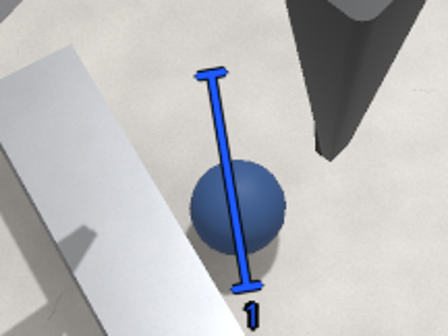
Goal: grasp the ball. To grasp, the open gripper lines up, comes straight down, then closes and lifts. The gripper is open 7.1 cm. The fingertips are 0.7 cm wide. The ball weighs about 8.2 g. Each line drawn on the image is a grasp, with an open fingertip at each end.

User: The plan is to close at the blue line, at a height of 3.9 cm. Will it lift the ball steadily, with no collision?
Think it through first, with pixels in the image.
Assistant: Open fingertips: (211, 73) and (246, 287)
Way in: clear.
Between the pads: nothing. They close 0.9 cm short of it.
Answer: No.
